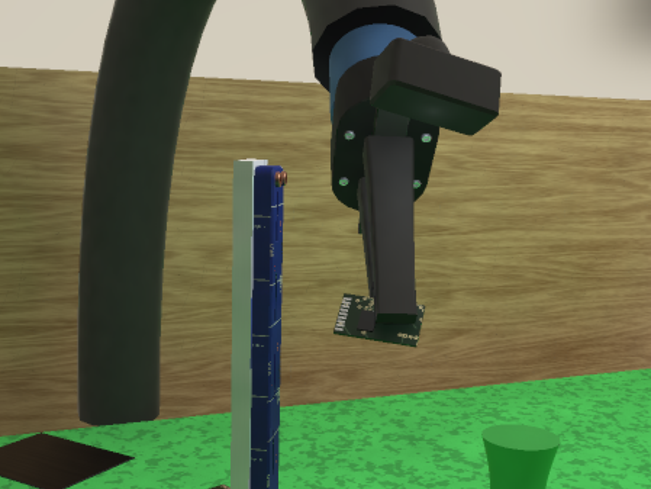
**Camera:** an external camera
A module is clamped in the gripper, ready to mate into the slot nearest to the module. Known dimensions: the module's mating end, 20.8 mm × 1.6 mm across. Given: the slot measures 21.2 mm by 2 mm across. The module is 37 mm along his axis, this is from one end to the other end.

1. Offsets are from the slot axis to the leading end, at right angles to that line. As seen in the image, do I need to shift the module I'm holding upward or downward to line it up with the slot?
upward
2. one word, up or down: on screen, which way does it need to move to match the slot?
up
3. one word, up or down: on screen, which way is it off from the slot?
down
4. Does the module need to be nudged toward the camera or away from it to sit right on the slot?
Toward it
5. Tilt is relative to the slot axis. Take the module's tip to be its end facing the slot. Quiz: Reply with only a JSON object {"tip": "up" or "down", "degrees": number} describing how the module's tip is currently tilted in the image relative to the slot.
{"tip": "up", "degrees": 5}
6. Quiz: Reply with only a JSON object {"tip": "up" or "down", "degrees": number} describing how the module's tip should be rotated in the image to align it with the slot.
{"tip": "down", "degrees": 5}
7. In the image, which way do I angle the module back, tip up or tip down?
Tip down
